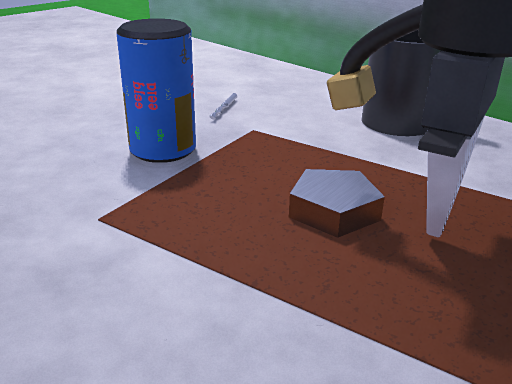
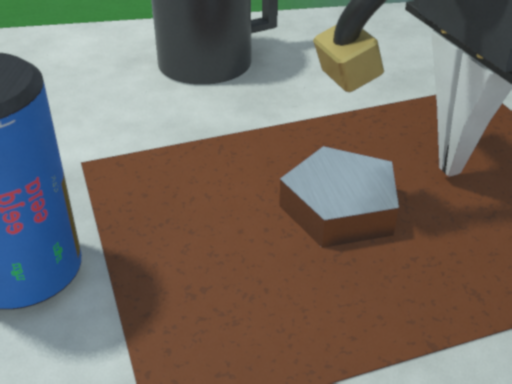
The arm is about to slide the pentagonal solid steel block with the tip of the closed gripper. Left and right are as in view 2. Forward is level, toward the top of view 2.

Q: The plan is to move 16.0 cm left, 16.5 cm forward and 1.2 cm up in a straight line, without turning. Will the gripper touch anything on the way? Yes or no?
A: Yes
